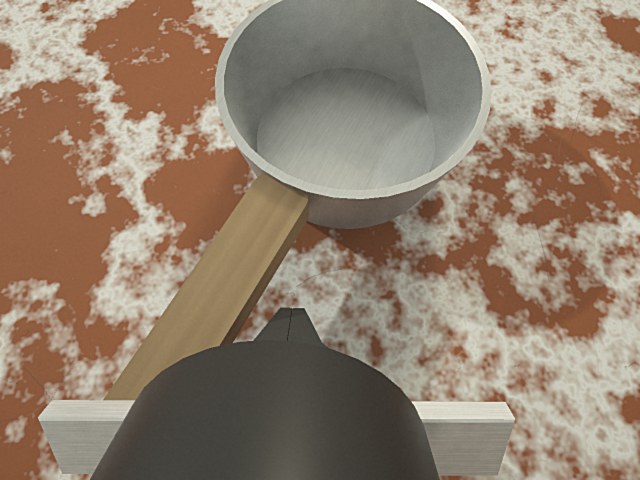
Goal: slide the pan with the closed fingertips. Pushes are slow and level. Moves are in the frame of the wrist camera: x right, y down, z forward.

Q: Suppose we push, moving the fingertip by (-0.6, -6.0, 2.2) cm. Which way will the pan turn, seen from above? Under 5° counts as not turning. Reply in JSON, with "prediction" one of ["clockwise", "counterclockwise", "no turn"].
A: {"prediction": "clockwise"}

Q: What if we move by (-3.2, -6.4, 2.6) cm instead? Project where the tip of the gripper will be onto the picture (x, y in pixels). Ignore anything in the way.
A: (225, 163)
